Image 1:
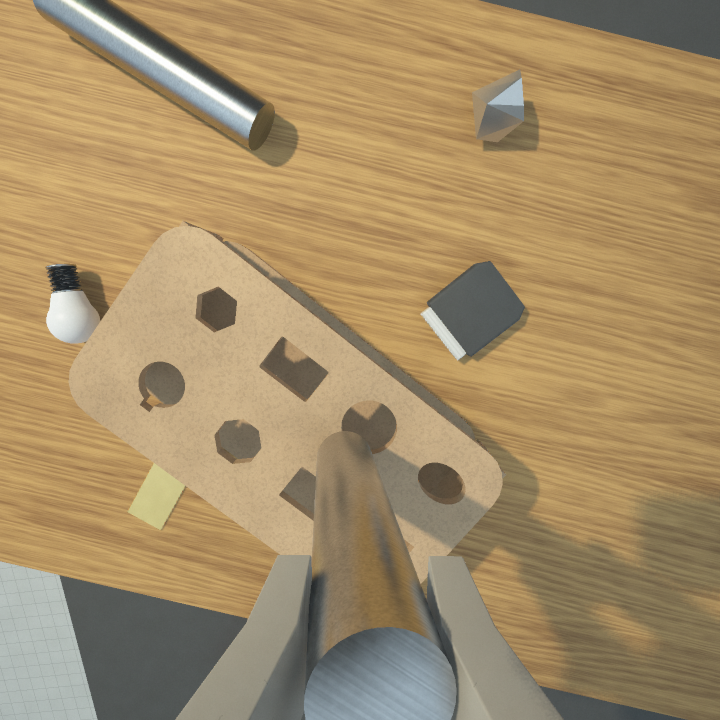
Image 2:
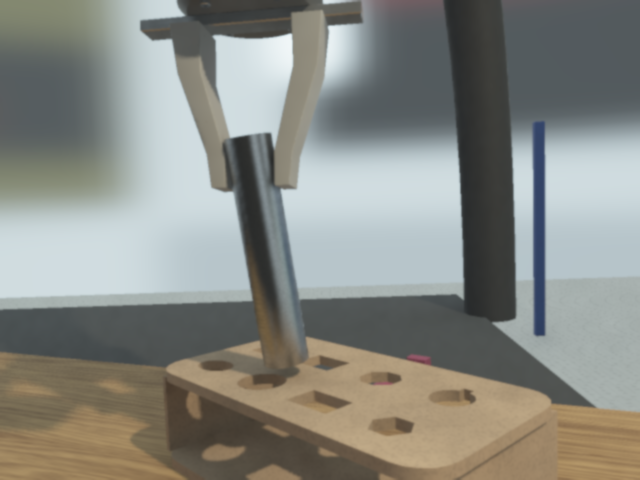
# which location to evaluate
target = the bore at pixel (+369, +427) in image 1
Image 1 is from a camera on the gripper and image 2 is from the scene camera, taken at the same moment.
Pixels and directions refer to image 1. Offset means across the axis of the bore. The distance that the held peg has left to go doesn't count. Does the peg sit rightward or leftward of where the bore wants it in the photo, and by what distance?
Leftward, 9.3 mm
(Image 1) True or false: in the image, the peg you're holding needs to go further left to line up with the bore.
False
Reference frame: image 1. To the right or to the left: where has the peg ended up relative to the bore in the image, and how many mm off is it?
To the left, 9.3 mm
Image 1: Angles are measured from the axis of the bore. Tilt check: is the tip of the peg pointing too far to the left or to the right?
left
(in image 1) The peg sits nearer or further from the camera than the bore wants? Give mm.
Further, 11.8 mm.
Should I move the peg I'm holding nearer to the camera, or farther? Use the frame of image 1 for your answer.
I should move it nearer.
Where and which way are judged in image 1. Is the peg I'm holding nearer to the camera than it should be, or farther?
It's farther than it should be.
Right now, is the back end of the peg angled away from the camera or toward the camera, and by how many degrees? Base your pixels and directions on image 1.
Toward the camera, 4.5 degrees
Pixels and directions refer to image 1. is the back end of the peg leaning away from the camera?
no
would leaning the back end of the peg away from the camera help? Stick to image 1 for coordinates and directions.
yes
